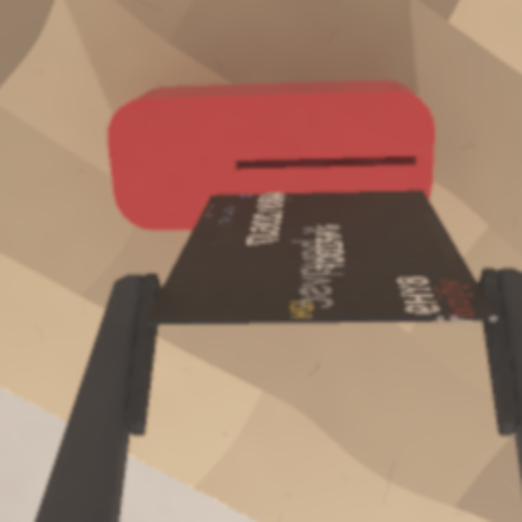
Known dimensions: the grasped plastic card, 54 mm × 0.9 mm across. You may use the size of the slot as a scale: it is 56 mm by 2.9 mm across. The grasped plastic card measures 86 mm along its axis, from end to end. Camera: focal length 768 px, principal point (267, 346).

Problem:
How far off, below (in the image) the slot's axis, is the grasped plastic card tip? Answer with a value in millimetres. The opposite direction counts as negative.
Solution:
-1

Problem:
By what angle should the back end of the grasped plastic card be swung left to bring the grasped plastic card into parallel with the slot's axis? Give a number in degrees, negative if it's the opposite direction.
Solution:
0.2

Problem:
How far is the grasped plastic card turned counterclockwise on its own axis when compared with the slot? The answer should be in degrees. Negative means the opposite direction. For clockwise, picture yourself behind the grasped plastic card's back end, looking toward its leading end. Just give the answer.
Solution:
0.0

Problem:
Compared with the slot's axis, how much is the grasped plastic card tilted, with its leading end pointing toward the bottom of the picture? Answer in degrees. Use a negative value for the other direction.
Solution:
0.0

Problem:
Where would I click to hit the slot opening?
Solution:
(325, 162)

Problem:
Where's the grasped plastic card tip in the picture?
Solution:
(316, 193)

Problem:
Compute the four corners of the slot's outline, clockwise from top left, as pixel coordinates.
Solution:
(234, 160), (417, 155), (416, 165), (234, 169)

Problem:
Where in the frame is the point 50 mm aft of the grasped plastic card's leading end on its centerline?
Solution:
(317, 251)

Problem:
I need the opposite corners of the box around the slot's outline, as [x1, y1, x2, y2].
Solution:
[234, 155, 417, 169]

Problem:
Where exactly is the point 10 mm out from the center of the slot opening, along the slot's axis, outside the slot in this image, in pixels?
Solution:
(325, 169)

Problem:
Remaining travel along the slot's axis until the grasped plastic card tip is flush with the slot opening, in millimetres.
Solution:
Can't tell exactly when looking along the axis: about 39 to 64 mm. A look from the side would settle it.

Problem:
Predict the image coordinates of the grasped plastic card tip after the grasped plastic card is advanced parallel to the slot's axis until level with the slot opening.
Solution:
(316, 160)

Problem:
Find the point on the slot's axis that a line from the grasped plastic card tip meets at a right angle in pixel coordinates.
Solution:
(327, 195)
